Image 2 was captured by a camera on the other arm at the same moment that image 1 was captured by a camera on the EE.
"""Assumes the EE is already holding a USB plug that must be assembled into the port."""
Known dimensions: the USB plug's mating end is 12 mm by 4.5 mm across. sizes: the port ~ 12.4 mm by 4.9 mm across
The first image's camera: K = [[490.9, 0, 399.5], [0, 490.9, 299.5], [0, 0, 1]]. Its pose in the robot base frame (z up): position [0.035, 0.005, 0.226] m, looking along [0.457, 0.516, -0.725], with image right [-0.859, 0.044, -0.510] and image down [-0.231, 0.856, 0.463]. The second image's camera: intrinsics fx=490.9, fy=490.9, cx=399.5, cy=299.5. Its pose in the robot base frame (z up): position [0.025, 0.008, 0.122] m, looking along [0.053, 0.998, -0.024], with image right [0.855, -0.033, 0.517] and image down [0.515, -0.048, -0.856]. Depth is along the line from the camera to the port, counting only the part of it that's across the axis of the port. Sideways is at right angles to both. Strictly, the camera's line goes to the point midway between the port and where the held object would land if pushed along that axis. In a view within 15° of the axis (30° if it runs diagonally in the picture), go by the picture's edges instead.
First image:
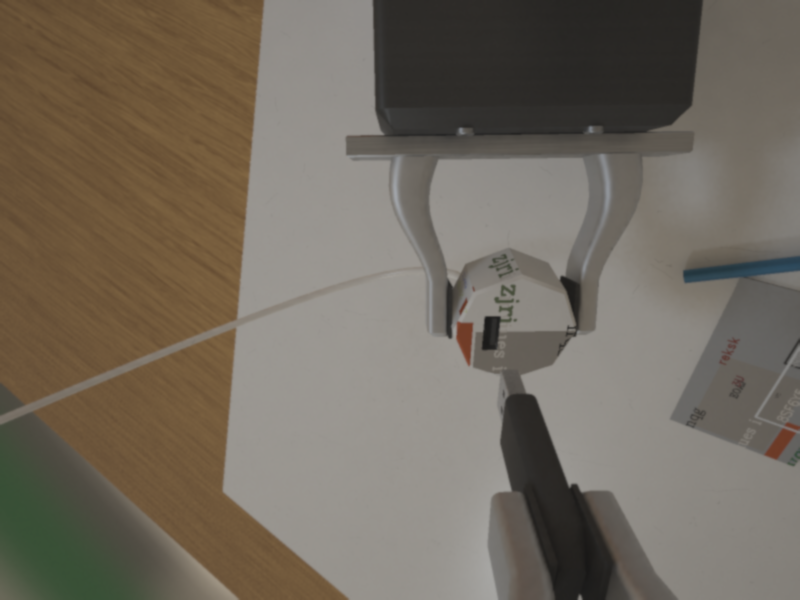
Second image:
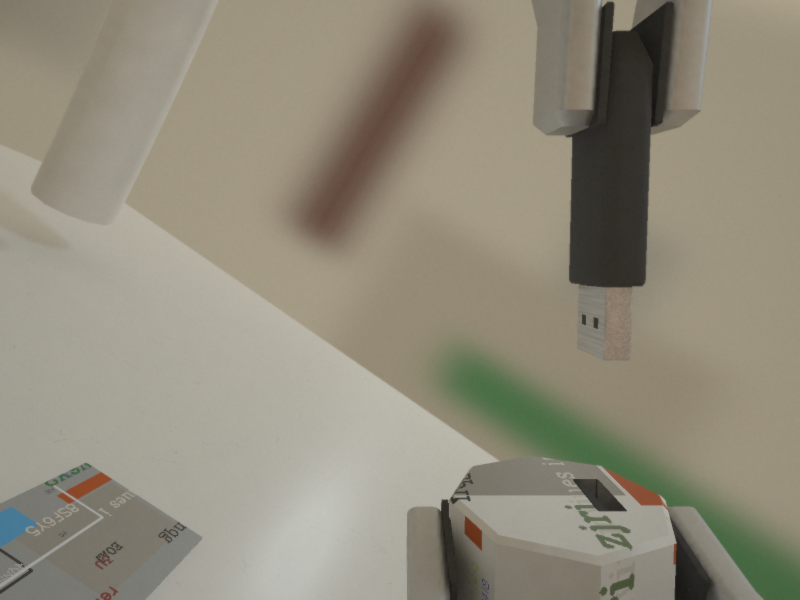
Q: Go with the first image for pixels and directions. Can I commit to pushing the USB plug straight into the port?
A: Yes. It's lined up and straight, so push it straight in.
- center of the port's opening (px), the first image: (491,333)
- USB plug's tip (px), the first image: (507,387)
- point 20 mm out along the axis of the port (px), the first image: (503,375)
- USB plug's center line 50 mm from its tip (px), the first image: (565,579)
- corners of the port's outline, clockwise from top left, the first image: (484,316), (501,315), (497,350), (481,350)
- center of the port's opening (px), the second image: (598,494)
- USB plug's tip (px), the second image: (601,354)
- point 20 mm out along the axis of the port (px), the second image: (601,382)
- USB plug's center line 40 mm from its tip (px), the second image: (608,117)
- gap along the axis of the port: 24.9 mm
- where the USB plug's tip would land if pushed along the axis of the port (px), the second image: (598,494)
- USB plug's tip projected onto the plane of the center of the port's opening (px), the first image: (491,333)
